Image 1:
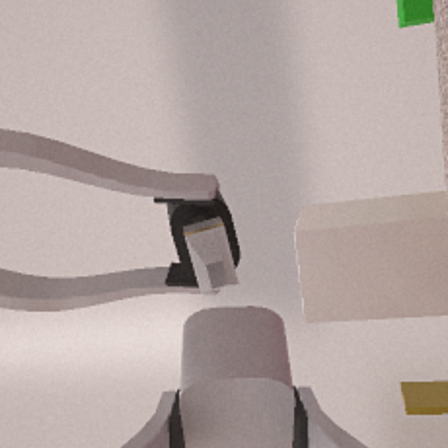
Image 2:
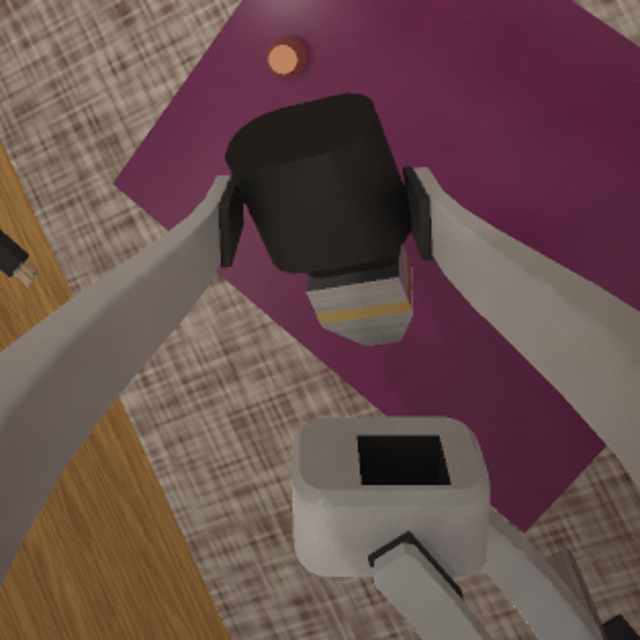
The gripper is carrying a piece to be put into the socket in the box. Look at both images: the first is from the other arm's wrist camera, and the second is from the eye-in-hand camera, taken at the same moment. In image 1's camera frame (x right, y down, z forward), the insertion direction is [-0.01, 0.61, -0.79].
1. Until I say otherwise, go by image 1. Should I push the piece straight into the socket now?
Not yet. Swing the piece's rear end 7° to the right and 19° nearer to the camera, pivoting on its tip. Roll it 10° anticlockwise, as seen from its rear end. Move the piece 2.3 mm to the right and 5.0 mm nearer to the camera. Then guide it straight in.
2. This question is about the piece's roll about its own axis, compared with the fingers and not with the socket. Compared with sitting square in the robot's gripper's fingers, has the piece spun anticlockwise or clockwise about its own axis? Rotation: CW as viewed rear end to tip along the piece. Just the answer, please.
clockwise
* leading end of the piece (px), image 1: (217, 275)
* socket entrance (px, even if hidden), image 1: (226, 359)
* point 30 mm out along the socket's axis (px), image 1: (224, 284)
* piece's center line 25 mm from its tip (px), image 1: (208, 248)
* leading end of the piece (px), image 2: (383, 333)
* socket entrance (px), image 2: (401, 458)
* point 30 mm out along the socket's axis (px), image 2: (401, 361)
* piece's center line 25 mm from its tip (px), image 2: (352, 259)
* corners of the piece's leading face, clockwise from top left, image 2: (366, 326), (400, 322), (400, 341), (365, 346)
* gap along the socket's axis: 40.0 mm
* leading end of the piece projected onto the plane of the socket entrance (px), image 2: (384, 467)
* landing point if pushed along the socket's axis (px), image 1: (218, 370)
